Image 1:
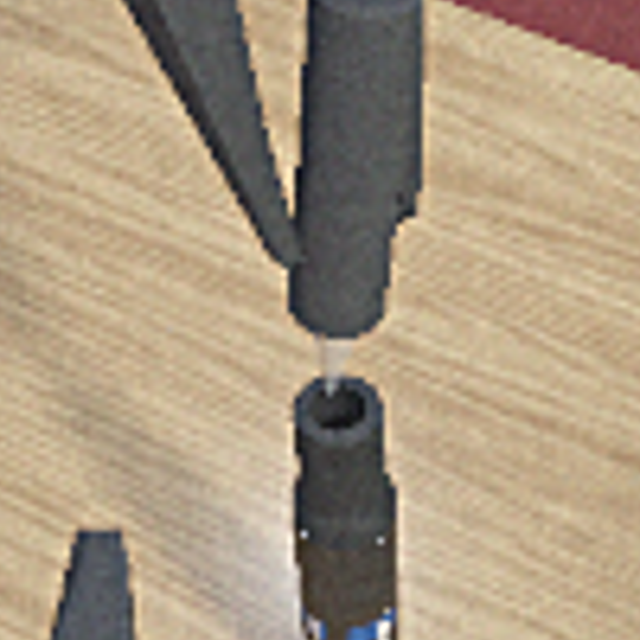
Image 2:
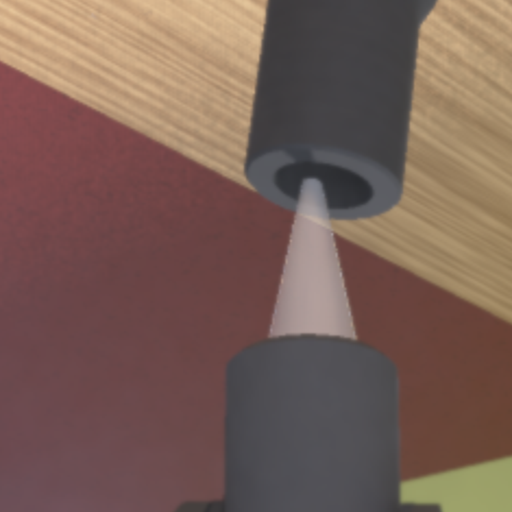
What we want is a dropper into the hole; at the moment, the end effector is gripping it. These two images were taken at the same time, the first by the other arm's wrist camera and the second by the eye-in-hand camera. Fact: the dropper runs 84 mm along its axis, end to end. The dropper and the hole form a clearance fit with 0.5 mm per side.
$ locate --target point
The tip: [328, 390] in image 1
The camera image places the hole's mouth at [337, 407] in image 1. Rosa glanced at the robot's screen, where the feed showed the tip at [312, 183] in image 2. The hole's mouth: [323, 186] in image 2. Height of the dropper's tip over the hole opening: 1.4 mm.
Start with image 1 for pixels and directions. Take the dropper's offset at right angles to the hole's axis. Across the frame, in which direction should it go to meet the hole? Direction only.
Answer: right
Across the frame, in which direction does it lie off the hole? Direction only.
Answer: left
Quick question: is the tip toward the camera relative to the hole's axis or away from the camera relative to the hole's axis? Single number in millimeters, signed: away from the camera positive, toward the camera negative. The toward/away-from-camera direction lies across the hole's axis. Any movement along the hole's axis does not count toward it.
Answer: 3
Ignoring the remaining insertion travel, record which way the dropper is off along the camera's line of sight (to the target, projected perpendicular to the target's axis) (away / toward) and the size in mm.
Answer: Away, 3 mm
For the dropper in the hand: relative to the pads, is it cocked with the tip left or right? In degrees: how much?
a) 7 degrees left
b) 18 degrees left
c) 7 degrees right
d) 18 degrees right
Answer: a
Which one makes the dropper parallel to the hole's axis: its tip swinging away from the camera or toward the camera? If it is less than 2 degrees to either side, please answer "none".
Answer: Away
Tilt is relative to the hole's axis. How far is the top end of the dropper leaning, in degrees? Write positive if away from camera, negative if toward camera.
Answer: +3°
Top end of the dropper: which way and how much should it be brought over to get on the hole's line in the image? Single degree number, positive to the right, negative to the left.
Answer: -6°
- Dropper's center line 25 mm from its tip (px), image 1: [338, 286]
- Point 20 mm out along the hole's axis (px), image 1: [333, 331]
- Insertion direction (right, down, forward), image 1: [-0.01, 0.58, 0.81]
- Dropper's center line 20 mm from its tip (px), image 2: [313, 363]
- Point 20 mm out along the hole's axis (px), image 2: [302, 363]
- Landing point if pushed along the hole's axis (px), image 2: [313, 170]
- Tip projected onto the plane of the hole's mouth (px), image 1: [329, 395]
